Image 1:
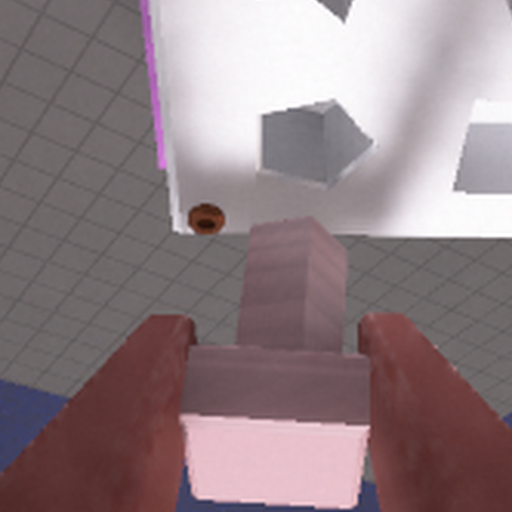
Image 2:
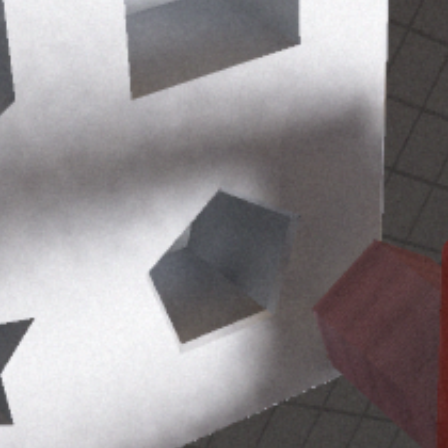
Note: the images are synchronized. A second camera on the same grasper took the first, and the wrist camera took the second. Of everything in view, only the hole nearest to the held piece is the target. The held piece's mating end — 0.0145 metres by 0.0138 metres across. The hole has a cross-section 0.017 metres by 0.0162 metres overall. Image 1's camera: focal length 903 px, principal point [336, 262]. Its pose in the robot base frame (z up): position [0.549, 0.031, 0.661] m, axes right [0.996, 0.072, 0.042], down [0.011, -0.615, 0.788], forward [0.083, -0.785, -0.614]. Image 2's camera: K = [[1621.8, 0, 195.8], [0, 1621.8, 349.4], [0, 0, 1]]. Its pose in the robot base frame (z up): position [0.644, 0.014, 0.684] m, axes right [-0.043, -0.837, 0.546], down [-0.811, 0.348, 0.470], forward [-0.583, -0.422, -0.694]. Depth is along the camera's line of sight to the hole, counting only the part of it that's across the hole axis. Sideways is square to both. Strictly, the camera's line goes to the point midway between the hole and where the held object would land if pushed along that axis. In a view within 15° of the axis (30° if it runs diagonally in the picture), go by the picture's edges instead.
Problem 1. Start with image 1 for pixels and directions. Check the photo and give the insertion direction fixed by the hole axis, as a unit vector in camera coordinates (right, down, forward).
[-0.04, -0.79, 0.61]
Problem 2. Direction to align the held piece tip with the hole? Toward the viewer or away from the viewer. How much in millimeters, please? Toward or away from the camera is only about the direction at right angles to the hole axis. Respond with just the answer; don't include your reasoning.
toward, 10 mm
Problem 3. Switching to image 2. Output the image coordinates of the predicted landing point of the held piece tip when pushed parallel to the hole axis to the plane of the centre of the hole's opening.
[308, 256]
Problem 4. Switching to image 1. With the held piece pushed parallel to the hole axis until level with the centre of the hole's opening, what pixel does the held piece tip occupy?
[293, 194]
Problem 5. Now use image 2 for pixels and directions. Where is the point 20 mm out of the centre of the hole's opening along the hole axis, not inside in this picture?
[348, 366]
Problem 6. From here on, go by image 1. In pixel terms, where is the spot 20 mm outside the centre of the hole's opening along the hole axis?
[315, 256]
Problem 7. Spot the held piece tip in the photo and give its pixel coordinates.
[294, 247]
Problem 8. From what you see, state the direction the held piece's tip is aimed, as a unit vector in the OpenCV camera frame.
[0.04, -0.78, 0.62]
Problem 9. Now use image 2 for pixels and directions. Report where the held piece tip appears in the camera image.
[370, 301]
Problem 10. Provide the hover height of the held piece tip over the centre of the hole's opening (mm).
10 mm
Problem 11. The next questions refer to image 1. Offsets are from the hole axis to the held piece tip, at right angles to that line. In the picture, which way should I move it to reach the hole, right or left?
right
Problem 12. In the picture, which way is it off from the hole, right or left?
left
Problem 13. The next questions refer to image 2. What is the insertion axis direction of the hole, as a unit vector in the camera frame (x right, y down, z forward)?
[-0.55, -0.47, 0.69]
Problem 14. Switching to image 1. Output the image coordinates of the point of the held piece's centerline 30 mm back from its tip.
[276, 435]
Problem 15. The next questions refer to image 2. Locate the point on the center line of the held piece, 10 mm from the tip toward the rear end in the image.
[435, 356]
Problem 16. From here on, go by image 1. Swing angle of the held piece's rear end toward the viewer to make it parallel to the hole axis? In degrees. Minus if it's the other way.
-0.6
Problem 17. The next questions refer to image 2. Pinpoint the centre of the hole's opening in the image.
[225, 270]
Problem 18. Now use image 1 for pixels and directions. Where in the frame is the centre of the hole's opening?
[311, 146]
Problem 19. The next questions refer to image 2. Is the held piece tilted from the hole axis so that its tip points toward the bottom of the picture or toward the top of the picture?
up
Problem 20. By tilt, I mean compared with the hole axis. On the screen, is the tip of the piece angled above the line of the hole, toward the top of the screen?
Yes
